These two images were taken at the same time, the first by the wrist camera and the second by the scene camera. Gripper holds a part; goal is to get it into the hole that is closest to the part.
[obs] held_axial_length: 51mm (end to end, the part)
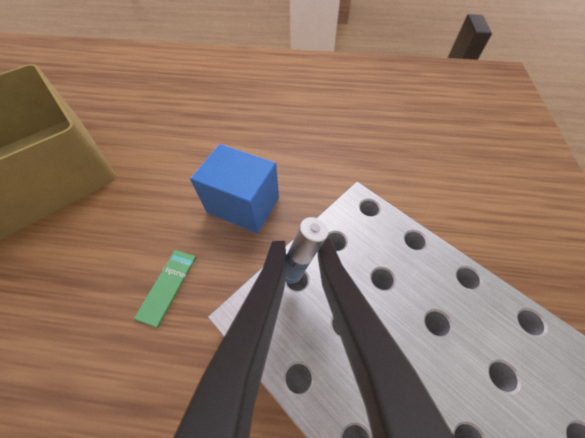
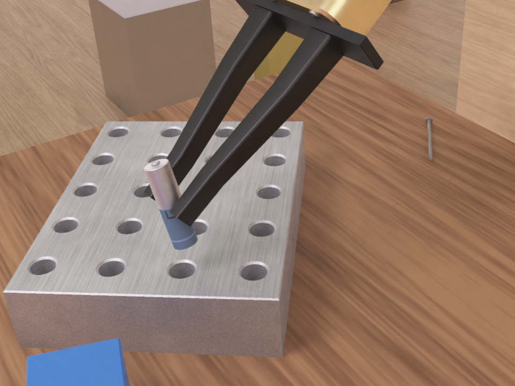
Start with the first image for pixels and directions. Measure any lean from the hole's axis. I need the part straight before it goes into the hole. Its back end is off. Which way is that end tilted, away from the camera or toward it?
Away from the camera.
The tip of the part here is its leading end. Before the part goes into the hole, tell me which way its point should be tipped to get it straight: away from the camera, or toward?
Away
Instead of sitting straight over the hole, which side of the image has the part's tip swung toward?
Left
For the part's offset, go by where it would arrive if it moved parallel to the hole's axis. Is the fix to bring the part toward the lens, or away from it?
Away from the lens, 2.6 mm.
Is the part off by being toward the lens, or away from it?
Toward the lens, 2.6 mm.
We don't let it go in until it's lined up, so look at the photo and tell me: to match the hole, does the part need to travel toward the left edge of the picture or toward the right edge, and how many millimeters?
Toward the right edge, 4.2 mm
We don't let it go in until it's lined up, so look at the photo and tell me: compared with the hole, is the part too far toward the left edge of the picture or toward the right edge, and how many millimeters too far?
Toward the left edge, 4.2 mm
